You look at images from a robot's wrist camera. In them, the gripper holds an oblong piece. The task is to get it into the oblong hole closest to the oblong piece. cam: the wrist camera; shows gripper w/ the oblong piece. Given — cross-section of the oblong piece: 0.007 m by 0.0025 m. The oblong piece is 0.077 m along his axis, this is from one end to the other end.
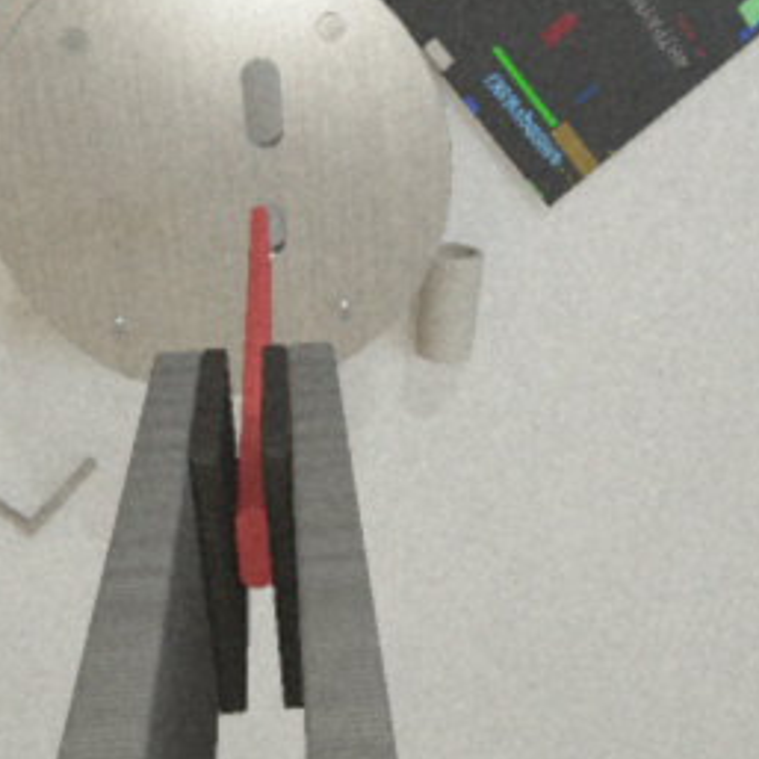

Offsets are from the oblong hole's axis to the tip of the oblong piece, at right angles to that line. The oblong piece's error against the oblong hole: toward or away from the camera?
Toward
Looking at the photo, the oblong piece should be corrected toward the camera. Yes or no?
No
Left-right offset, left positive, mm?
1.7 mm
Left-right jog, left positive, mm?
-1.7 mm
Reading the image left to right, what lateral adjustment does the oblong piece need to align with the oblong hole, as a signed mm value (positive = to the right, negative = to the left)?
+1.7 mm
